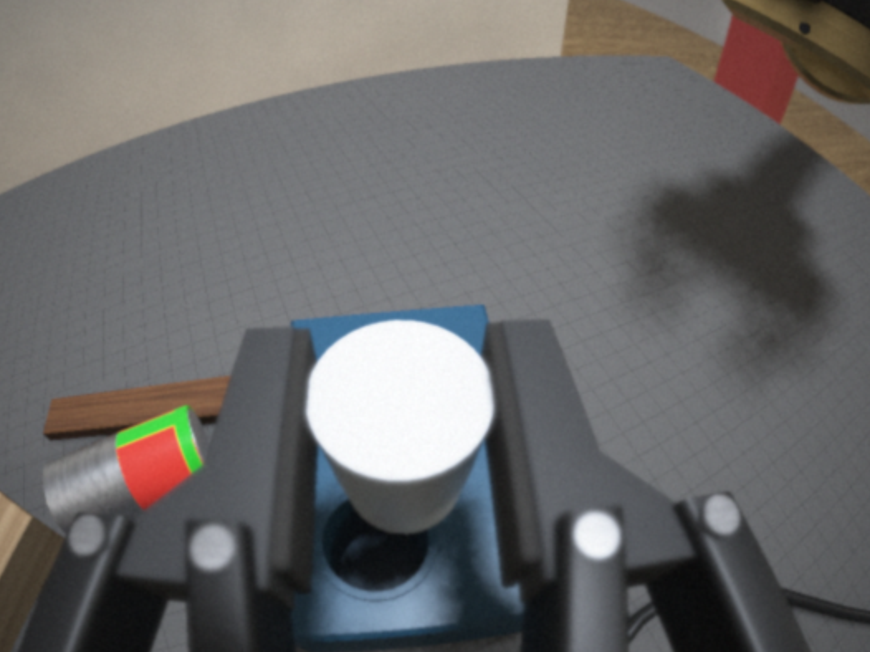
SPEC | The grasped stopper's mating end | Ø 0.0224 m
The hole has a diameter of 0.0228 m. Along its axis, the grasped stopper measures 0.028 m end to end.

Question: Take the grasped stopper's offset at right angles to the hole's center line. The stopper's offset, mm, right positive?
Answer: 6.8 mm

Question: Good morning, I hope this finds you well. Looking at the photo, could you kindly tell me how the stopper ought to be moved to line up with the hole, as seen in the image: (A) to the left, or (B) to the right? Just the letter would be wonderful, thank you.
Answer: A

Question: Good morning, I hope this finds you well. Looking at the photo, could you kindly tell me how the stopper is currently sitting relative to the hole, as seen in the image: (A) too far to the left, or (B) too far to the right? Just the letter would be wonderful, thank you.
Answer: B

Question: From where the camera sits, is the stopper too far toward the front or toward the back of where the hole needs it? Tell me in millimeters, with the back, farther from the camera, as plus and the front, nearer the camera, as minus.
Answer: +3.0 mm

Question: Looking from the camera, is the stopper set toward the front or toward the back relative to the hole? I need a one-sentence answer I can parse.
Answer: It is set toward the back.
